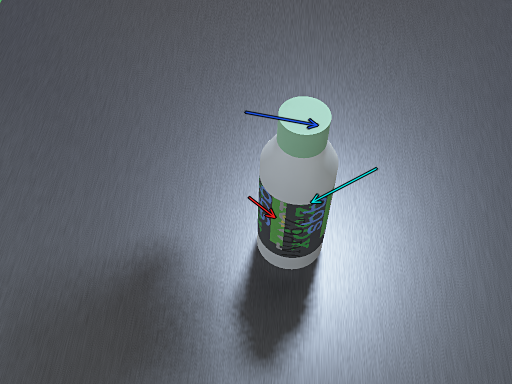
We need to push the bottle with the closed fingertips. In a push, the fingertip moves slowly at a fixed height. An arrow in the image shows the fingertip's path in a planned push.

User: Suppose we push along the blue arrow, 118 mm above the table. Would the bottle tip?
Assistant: Yes.

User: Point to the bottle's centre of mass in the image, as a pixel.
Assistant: (295, 194)
